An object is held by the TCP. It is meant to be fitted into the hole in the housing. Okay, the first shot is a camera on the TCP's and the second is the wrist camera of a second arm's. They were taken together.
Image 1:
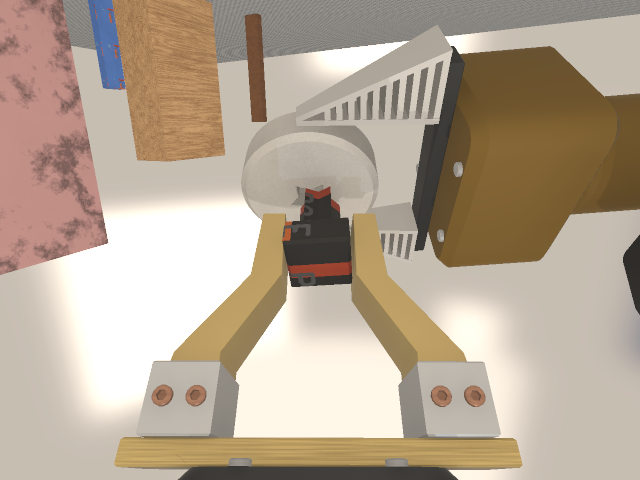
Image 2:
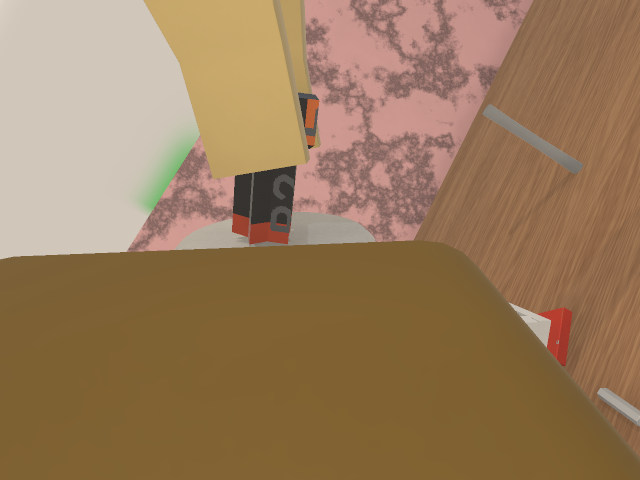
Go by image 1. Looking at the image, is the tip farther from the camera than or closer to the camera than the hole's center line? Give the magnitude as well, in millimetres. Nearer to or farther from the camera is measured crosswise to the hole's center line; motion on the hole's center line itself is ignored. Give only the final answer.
0 mm

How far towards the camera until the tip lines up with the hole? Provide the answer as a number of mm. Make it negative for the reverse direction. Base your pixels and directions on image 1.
0

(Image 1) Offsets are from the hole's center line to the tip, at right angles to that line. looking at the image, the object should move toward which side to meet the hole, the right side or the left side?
the left side

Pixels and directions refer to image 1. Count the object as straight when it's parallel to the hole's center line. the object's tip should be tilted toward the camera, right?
yes

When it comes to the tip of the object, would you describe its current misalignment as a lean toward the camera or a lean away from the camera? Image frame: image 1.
Away
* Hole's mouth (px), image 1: (311, 199)
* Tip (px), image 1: (319, 201)
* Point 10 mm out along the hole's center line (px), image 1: (310, 217)
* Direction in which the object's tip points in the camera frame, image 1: [0.00, -0.65, 0.76]
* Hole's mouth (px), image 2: (265, 236)
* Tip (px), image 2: (263, 235)
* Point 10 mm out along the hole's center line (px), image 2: (262, 199)
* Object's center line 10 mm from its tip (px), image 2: (266, 198)
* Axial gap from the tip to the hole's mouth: 1 mm
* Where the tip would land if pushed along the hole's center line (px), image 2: (264, 240)
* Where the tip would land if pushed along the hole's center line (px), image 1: (319, 199)

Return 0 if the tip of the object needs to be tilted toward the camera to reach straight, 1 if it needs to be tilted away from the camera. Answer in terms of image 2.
0

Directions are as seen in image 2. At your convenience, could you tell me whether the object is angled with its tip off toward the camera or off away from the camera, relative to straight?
Away
